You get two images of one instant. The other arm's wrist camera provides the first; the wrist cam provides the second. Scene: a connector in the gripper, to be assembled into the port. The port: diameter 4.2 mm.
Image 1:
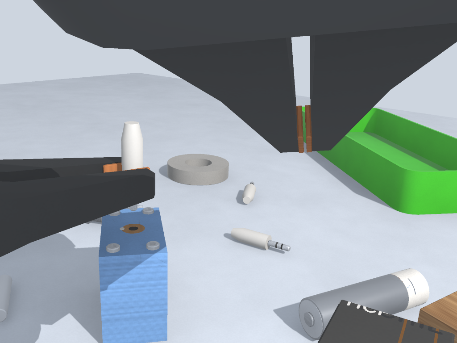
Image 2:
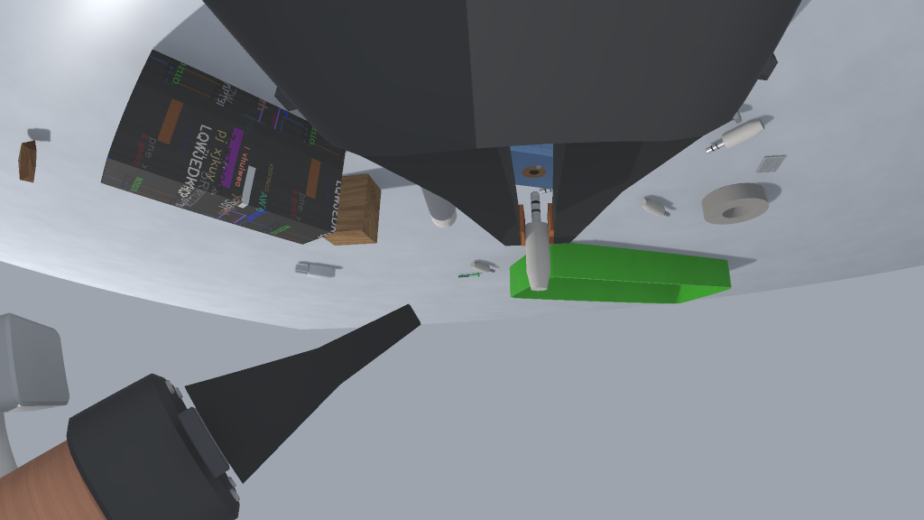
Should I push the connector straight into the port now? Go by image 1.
Yes. It's lined up and straight, so slide it straight in.
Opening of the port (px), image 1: (133, 228)
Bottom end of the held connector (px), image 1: (133, 209)
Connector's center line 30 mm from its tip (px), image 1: (132, 143)
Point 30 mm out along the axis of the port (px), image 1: (132, 164)
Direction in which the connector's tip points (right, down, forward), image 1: [-0.05, 0.95, 0.31]
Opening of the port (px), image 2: (534, 172)
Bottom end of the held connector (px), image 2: (534, 192)
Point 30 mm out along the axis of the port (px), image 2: (538, 242)
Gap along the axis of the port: 9 mm
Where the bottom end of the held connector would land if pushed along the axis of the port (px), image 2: (533, 172)
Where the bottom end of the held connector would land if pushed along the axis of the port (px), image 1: (133, 228)
